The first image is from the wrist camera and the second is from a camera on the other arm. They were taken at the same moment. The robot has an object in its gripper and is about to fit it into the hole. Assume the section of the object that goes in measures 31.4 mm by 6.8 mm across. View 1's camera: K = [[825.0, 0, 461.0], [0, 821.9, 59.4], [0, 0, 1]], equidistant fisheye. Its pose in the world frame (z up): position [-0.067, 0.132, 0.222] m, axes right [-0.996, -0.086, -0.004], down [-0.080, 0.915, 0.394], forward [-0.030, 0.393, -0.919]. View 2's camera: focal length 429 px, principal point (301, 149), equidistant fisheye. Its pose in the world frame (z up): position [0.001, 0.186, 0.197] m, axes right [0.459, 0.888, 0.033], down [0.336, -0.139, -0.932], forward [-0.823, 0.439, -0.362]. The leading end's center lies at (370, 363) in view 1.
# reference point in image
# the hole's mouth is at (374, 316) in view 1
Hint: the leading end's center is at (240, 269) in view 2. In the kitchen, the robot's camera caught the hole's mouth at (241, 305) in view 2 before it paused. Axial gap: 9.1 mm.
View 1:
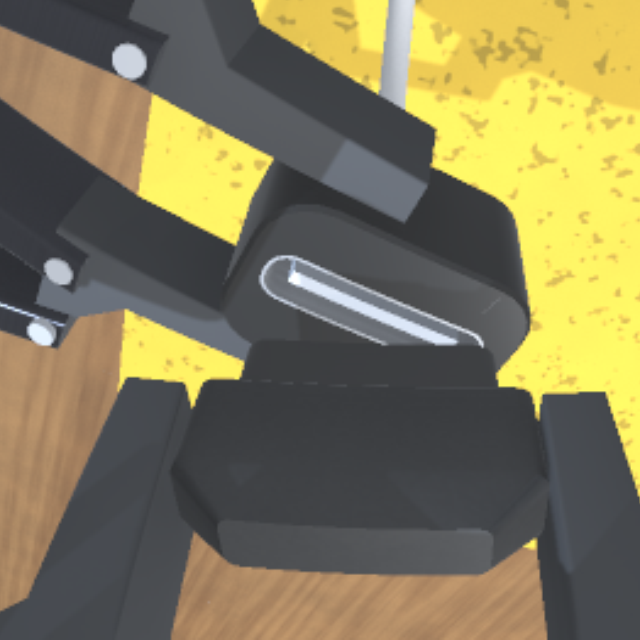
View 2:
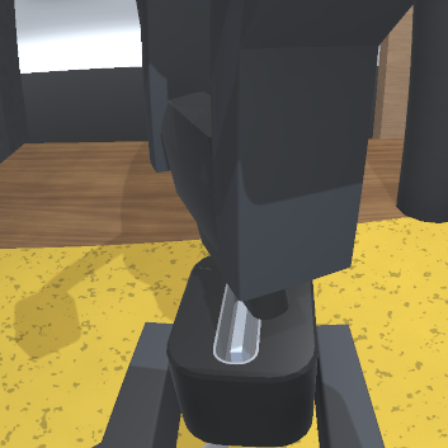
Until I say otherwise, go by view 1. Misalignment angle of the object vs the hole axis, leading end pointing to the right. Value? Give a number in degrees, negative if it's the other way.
1
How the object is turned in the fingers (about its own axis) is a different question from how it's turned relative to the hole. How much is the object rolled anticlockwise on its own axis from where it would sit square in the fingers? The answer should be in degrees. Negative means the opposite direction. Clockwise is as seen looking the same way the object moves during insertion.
0
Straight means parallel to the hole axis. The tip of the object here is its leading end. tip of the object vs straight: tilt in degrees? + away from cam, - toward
+9°
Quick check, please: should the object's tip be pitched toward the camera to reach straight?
Yes
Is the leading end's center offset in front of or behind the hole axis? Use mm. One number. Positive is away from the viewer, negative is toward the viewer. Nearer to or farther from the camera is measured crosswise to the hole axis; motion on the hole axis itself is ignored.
0.0
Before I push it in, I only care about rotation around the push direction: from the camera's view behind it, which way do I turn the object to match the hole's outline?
Clockwise
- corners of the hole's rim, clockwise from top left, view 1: (278, 251), (488, 341), (461, 372), (256, 287)
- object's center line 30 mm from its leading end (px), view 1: (355, 538)
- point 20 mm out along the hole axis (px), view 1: (366, 428)
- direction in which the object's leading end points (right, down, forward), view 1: [-0.04, -0.26, 0.96]
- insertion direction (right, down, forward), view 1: [-0.03, -0.41, 0.91]
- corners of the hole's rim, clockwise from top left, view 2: (232, 261), (263, 262), (254, 363), (213, 360)
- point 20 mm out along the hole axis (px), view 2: (237, 219)
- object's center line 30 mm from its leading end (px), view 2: (207, 120)
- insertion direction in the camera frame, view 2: [-0.03, 0.95, 0.32]
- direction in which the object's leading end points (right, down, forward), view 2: [0.11, 0.91, 0.39]
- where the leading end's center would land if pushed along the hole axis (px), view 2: (242, 305)
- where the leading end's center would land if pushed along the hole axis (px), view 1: (374, 316)
